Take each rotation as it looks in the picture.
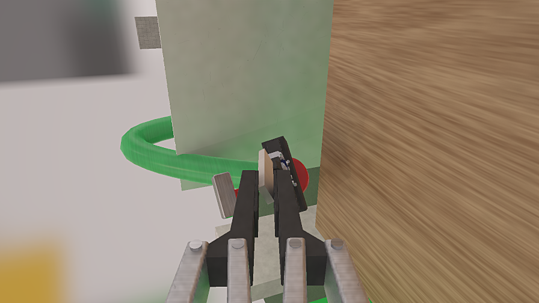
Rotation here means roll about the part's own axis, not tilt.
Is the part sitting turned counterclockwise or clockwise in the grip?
counterclockwise
